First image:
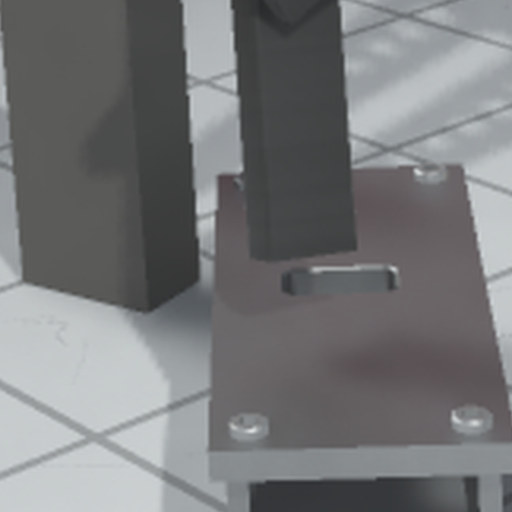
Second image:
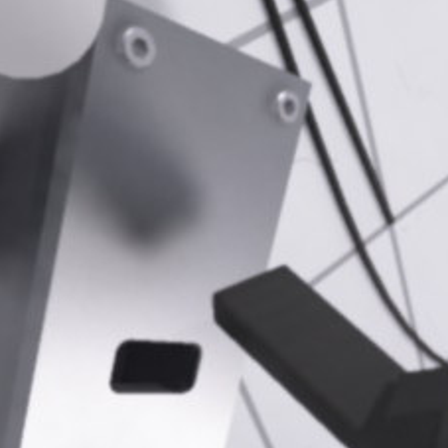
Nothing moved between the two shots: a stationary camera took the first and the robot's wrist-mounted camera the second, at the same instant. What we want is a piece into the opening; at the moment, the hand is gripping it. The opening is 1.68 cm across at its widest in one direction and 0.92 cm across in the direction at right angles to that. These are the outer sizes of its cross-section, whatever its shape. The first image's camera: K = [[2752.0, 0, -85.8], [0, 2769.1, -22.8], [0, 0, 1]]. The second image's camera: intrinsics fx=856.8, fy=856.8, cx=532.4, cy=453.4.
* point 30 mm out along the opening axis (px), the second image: (277, 432)

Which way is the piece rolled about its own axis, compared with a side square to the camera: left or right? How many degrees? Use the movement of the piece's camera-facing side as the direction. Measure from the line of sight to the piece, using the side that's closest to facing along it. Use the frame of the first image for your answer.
right, 31 degrees
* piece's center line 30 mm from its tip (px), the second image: (367, 400)
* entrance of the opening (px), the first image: (340, 280)
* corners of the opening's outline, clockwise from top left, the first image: (283, 270), (395, 265), (398, 290), (284, 294)

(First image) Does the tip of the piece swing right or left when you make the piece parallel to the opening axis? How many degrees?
left, 1 degree
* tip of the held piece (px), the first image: (303, 254)

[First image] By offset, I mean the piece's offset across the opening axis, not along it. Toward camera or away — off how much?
18 mm toward the camera.

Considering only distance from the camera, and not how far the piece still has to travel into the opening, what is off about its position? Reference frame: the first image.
It is too close to the camera
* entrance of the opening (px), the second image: (157, 367)

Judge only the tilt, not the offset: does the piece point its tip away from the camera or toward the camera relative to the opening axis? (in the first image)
toward

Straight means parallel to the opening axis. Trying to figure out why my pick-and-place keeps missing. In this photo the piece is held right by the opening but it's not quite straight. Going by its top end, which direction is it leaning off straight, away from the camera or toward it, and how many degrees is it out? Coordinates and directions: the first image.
Away from the camera, 15°
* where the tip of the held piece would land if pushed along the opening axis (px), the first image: (307, 331)
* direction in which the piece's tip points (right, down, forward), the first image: [0.07, 1.00, 0.03]
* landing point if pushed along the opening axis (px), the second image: (204, 272)

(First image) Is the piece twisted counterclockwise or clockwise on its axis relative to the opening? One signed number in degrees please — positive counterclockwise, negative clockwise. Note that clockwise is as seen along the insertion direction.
31

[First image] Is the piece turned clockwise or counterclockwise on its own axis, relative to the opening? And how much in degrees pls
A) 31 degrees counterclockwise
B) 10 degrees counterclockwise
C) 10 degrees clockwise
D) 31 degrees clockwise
A
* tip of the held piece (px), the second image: (251, 293)
